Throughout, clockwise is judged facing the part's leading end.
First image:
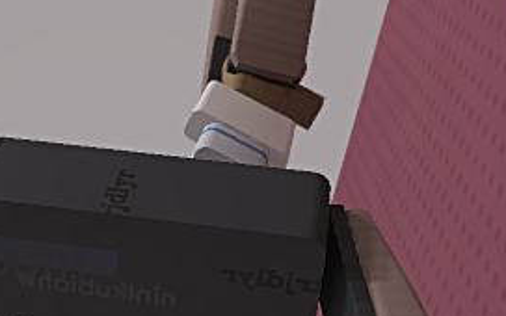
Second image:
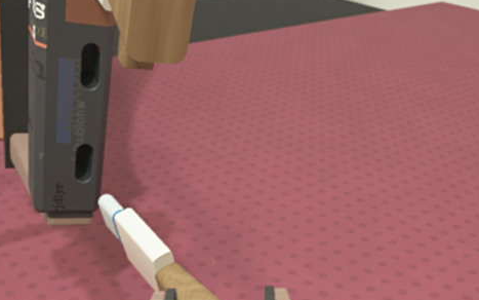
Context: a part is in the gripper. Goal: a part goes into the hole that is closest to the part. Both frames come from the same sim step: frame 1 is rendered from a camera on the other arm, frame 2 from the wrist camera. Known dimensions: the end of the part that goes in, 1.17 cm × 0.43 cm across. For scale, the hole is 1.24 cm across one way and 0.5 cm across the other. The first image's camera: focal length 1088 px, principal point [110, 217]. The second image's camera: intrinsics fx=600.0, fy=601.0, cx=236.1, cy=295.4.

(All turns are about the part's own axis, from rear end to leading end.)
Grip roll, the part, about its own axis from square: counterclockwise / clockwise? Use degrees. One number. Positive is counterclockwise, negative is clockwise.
-4
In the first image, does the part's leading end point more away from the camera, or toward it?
toward
